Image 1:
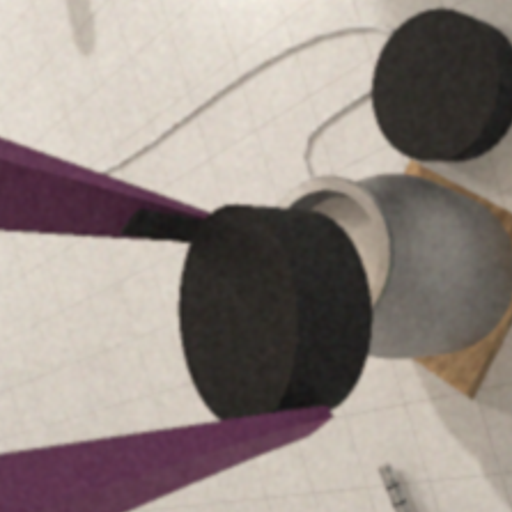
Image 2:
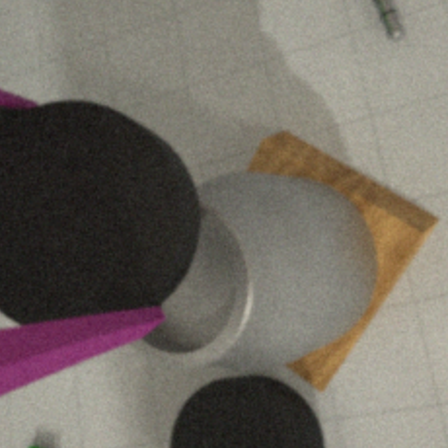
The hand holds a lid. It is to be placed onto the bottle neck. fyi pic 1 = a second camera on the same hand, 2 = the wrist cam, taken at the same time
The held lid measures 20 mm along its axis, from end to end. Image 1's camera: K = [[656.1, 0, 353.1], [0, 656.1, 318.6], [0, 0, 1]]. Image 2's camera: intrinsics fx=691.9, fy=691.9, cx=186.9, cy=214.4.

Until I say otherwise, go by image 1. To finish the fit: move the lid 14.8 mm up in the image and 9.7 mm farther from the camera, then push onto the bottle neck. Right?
No. Tilt the lid's rear end 4.3° up in the image and 17.6° closer to the camera, pivoting on its leading end. Then make that move, and push it straight on.
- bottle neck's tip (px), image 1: [320, 256]
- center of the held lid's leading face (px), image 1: [303, 313]
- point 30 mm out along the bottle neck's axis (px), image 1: [250, 245]
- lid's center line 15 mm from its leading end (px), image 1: [250, 315]
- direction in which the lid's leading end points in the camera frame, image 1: [0.75, -0.05, 0.66]
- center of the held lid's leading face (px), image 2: [98, 221]
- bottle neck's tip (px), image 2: [172, 282]
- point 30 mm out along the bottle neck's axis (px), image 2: [100, 293]
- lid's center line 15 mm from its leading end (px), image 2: [74, 218]
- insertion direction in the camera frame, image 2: [0.51, 0.00, 0.86]
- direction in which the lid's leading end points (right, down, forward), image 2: [0.22, 0.05, 0.98]
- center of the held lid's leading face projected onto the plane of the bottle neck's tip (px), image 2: [146, 220]
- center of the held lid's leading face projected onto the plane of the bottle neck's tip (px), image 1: [346, 313]
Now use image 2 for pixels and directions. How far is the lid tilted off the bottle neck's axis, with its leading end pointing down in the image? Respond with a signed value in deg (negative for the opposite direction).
0.9
